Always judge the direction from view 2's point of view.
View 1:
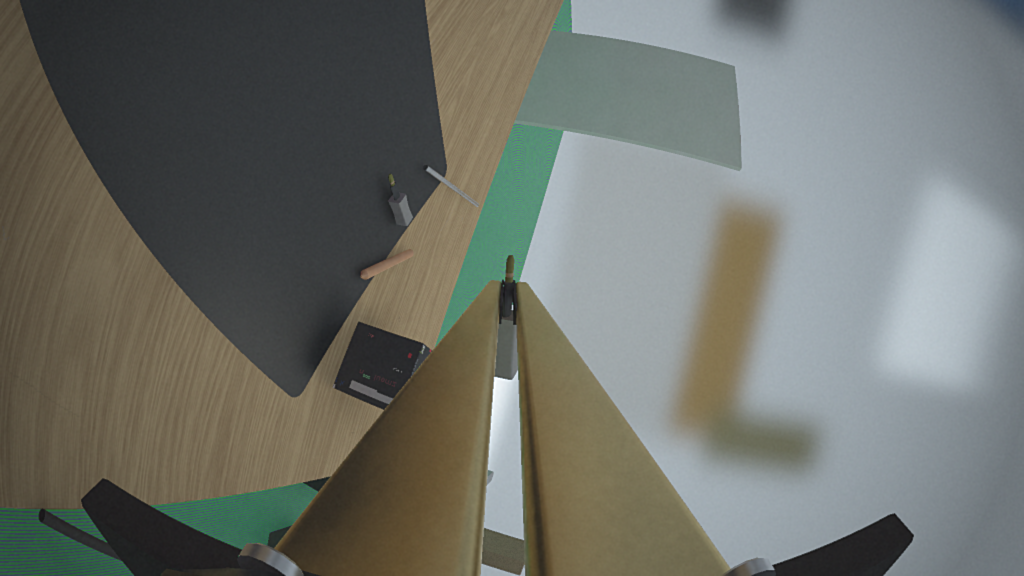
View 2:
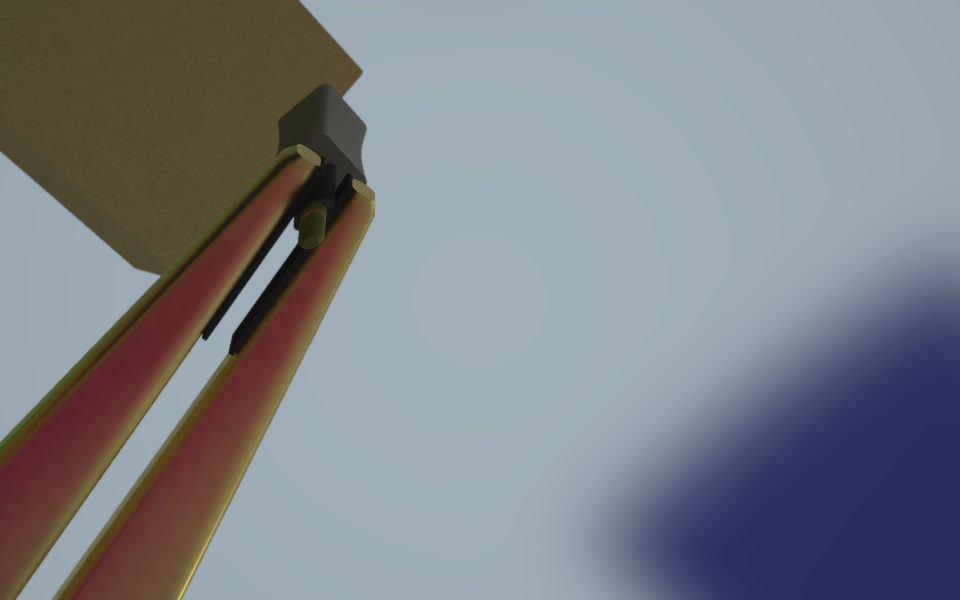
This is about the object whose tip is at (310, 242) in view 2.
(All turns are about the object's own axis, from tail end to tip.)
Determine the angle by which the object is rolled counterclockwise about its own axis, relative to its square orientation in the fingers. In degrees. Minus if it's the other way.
-16
